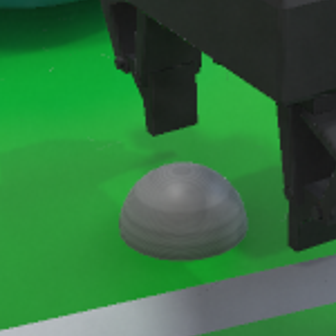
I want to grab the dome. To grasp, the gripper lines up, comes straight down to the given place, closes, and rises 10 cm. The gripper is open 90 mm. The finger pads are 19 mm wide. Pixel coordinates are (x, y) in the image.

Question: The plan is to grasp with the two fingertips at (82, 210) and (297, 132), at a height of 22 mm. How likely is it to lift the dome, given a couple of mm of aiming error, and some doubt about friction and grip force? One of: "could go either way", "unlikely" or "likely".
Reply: unlikely
